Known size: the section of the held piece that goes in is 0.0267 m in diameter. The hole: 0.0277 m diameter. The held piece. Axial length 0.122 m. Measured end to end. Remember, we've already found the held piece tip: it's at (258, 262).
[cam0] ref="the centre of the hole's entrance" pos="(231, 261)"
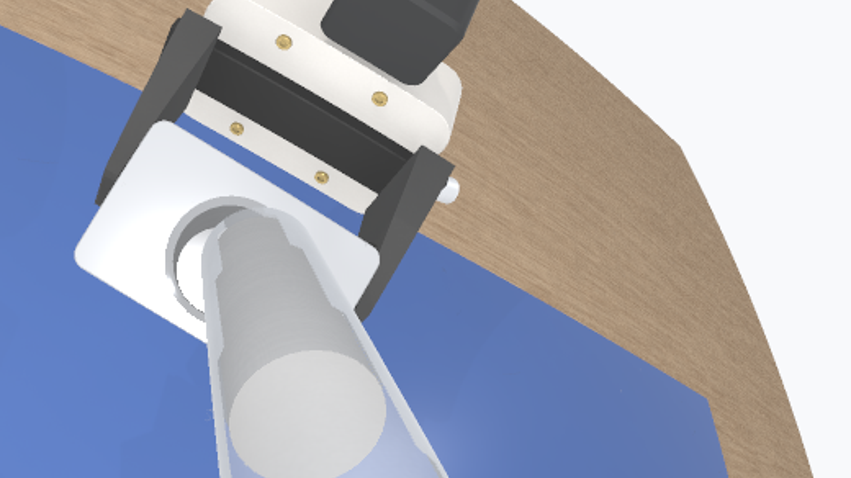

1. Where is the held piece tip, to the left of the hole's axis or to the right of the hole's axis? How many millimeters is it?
right, 6.0 mm
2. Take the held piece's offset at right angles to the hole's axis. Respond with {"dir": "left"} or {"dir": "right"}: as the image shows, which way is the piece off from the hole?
{"dir": "right"}
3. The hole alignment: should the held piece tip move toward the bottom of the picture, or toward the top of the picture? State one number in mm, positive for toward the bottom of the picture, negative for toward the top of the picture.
-0.4
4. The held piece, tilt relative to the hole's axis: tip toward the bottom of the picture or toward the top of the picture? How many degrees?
up, 22 deg
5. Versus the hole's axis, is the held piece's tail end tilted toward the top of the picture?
no
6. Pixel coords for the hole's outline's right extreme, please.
(288, 262)
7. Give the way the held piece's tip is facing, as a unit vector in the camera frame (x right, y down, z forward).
[-0.16, -0.38, 0.91]
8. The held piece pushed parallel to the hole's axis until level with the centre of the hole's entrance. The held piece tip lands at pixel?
(256, 263)
